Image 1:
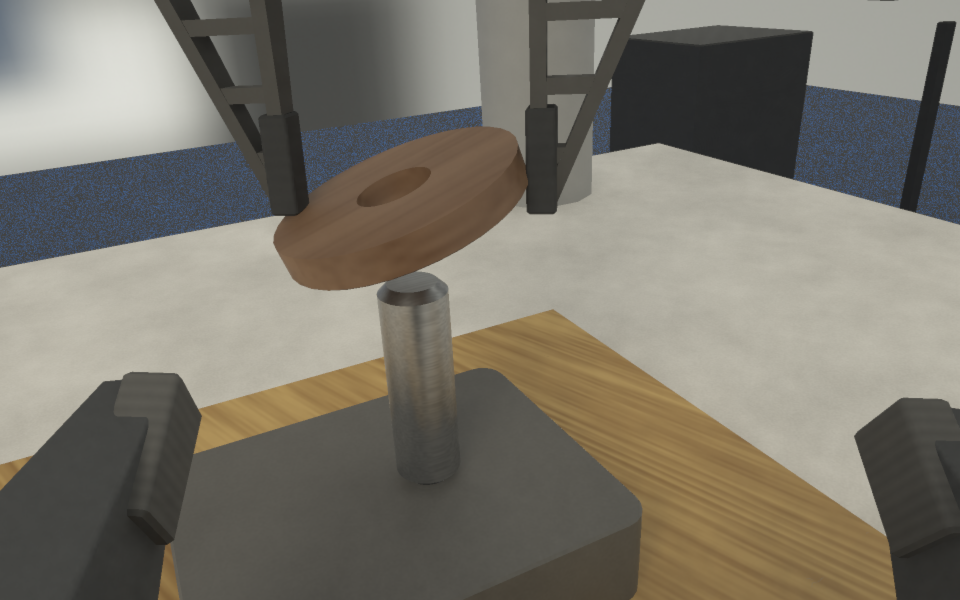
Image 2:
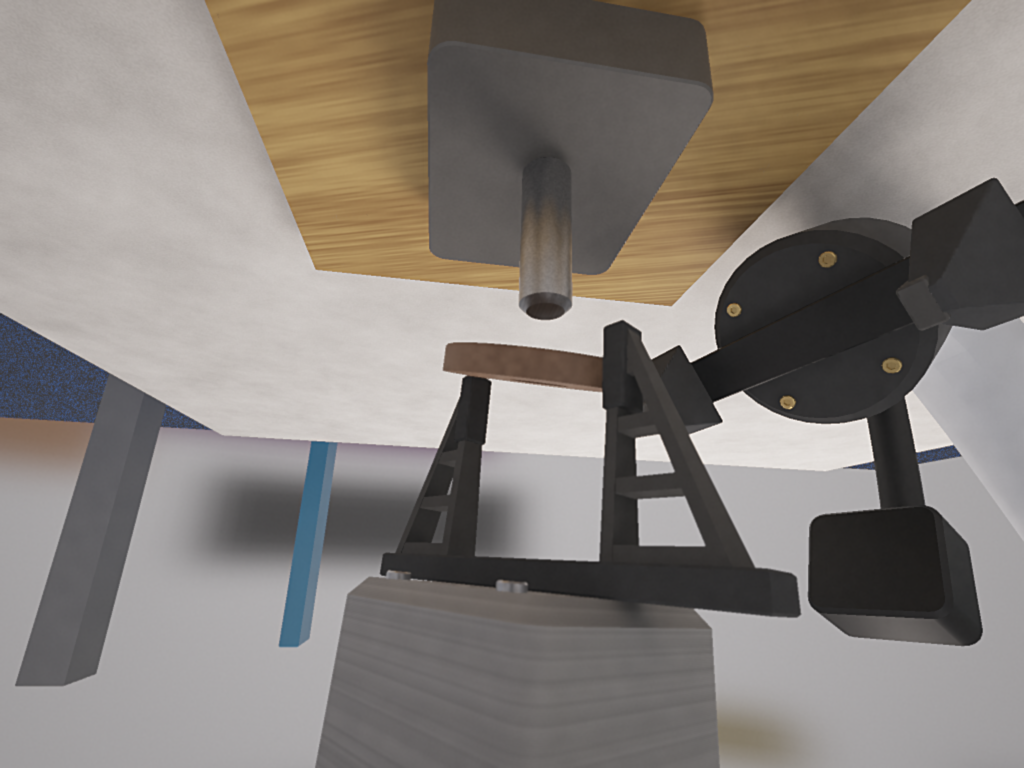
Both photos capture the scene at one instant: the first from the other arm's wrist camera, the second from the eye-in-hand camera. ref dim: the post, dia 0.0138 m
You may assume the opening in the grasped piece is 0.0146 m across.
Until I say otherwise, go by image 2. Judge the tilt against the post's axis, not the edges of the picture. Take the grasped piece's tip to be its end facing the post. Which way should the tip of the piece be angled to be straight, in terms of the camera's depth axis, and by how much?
Away from the camera, 17°
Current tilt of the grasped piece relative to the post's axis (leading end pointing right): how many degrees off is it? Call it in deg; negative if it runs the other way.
6
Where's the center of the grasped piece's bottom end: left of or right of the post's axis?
left
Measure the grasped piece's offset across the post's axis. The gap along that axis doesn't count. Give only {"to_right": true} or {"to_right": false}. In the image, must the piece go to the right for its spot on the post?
{"to_right": true}
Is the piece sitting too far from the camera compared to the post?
No
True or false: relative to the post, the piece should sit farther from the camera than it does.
True
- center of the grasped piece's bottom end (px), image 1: [407, 216]
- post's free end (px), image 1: [411, 281]
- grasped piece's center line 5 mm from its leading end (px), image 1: [396, 193]
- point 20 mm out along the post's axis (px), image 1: [402, 180]
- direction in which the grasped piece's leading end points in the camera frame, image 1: [0.35, 0.81, 0.47]
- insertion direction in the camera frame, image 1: [0.05, 0.91, 0.41]
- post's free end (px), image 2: [545, 311]
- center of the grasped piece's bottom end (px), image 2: [542, 357]
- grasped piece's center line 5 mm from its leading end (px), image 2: [539, 377]
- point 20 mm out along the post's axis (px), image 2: [544, 386]
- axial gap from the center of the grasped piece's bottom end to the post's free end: 13 mm
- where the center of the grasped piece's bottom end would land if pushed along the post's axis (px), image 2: [542, 310]
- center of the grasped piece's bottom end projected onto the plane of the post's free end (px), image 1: [413, 279]
